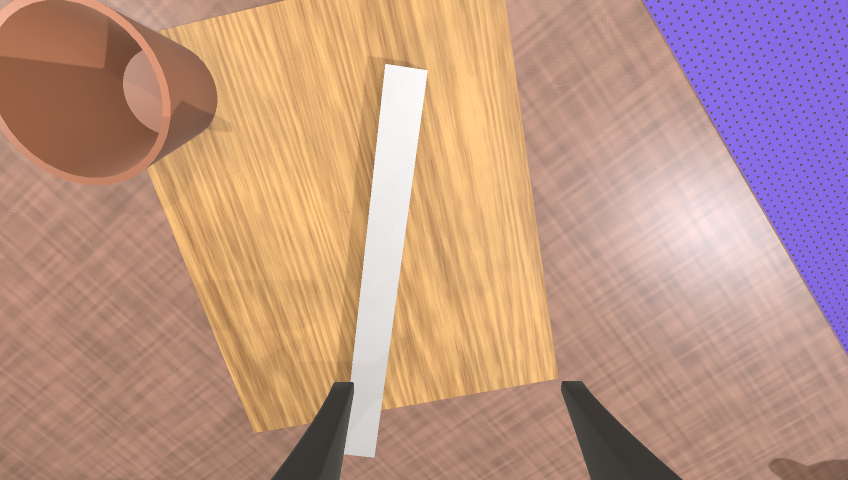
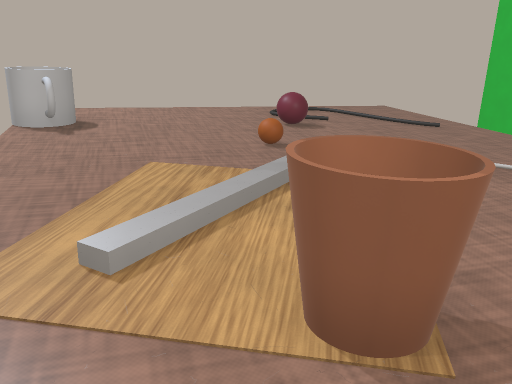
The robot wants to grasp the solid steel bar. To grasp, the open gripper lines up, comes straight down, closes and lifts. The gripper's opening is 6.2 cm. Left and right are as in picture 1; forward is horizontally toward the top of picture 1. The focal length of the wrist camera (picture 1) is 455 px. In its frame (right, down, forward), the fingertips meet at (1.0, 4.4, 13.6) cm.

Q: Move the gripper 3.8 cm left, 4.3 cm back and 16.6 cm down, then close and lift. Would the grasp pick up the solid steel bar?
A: Yes.

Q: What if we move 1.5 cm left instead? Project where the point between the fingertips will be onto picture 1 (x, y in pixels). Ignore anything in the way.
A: (405, 386)

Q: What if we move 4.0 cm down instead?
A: (449, 320)

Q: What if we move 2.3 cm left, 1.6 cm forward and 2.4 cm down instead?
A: (384, 301)

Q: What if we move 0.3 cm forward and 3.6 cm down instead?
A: (450, 319)

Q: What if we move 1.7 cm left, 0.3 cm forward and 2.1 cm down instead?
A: (404, 339)

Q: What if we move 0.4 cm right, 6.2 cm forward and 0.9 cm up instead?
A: (481, 188)

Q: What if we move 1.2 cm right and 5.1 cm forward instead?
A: (507, 223)

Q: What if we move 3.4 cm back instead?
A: (455, 475)
